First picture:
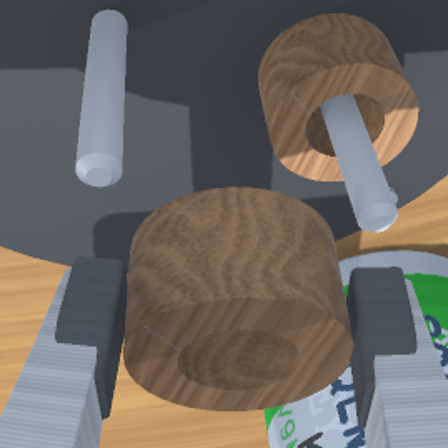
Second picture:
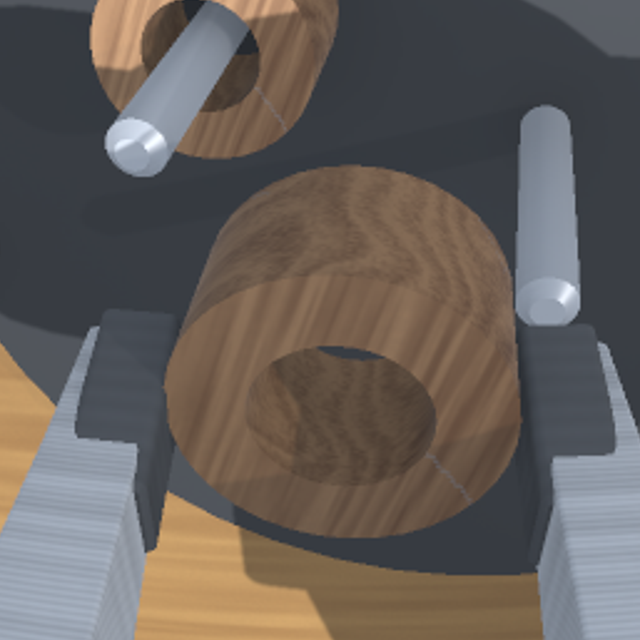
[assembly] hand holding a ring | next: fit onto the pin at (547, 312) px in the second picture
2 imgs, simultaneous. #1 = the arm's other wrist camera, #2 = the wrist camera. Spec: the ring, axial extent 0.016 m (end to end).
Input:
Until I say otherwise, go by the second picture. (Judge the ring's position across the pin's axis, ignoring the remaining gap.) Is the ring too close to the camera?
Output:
Yes.
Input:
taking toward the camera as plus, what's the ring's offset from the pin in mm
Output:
+6.1 mm
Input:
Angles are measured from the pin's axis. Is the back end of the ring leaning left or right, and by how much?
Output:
Right, 3°
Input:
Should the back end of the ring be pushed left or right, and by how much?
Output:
Left, 3°
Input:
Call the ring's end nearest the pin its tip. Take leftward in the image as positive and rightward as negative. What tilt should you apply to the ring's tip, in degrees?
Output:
-3°
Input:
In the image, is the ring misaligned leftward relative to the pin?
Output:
Yes
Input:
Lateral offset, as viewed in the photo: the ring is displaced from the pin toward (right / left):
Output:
Left
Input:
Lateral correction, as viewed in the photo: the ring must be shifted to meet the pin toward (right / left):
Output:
Right
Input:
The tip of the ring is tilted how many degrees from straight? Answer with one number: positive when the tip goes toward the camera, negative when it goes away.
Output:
-2°
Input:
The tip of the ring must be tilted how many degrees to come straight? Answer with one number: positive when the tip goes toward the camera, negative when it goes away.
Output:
+2°
